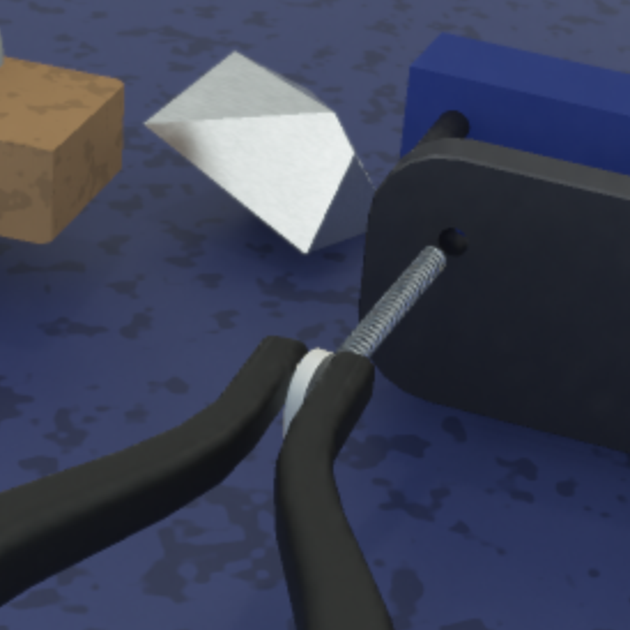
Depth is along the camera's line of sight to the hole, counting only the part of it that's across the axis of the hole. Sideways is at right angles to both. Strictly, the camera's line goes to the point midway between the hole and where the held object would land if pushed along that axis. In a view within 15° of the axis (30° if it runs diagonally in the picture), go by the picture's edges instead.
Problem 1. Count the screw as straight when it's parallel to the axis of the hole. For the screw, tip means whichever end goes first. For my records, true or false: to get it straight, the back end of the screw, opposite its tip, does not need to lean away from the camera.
True
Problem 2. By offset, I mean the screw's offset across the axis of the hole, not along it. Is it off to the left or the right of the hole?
left
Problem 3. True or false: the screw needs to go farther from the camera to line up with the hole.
False
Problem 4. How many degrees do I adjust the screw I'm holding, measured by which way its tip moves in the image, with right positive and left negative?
-4°
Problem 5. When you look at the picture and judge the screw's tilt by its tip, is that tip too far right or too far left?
The tip is too far right.
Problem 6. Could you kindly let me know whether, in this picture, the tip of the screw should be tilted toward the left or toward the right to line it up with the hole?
The tip should be tilted toward the left.
